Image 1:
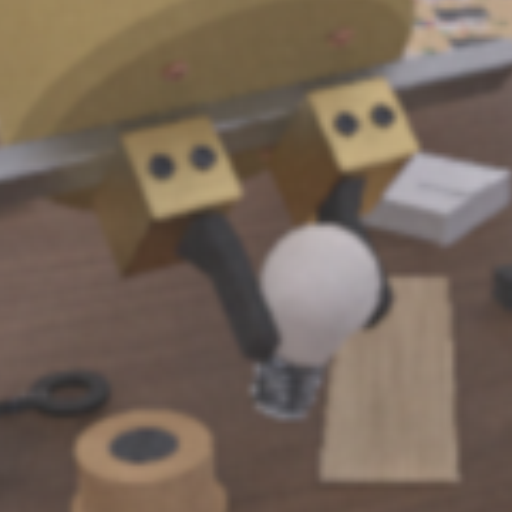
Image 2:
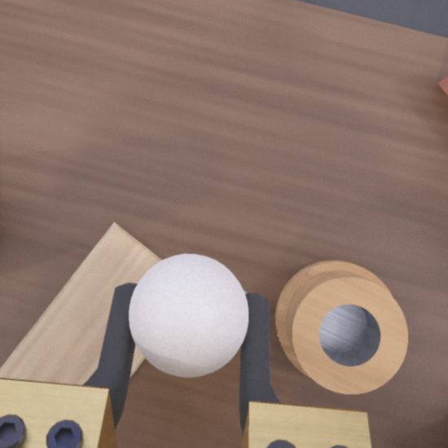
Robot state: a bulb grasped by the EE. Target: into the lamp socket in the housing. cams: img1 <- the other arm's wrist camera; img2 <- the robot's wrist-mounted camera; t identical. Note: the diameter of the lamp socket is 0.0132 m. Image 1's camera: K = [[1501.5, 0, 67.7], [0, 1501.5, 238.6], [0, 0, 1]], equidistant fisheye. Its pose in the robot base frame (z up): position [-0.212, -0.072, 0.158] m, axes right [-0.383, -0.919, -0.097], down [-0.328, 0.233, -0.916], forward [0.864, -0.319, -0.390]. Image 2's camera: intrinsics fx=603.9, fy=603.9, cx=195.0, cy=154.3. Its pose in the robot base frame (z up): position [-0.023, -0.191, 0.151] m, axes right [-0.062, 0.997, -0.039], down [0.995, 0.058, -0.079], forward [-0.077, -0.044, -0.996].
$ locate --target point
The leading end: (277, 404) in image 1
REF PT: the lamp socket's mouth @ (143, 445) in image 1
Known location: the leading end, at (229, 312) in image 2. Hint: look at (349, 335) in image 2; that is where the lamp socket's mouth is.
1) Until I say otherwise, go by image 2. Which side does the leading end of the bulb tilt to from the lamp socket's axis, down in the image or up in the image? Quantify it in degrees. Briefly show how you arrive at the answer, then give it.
Leading end at (229, 312)
30 mm back along its center line: (179, 314)
If it were straight, that would be at (232, 345)
The difference has a component of 28.7 px up in the image
At about 6.11 px/mm, that's 28.7 / 6.11 = 4.7 mm
Its rear end leans asin(4.7 / 30) = 9° that way, so its leading end points down in the image
Answer: 9° down

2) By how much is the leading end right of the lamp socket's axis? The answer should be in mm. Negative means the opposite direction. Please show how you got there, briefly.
Leading end at (229, 312), lamp socket at (349, 335)
Gap along the axis ≈ 2.0 mm
Pushed straight in, it lands at (229, 311)
Its miss has a component of 120.0 px left
Scale that way ≈ 4.64 px/mm
Offset = 120.0 / 4.64 = 25.9 mm
Answer: -25.9

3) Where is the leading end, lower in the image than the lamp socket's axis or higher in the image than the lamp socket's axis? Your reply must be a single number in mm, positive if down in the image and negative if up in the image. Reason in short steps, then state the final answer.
Leading end at (229, 312), lamp socket at (349, 335)
Gap along the axis ≈ 2.0 mm
Pushed straight in, it lands at (229, 311)
Its miss has a component of 23.2 px up in the image
Scale that way ≈ 4.71 px/mm
Offset = 23.2 / 4.71 = 4.9 mm
Answer: -4.9

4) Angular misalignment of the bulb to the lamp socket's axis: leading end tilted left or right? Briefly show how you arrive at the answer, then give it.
Leading end at (229, 312)
30 mm back along its center line: (179, 314)
If it were straight, that would be at (232, 345)
The difference has a component of 54.2 px left
At about 5.99 px/mm, that's 54.2 / 5.99 = 9.0 mm
Its rear end leans asin(9.0 / 30) = 17° that way, so its leading end points right
Answer: Right
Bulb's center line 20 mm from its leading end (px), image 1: (311, 310)
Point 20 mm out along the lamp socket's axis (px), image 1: (135, 347)
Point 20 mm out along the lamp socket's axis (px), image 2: (373, 359)
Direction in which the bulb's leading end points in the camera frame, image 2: [0.34, 0.23, 0.91]
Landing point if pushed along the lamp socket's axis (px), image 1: (278, 413)
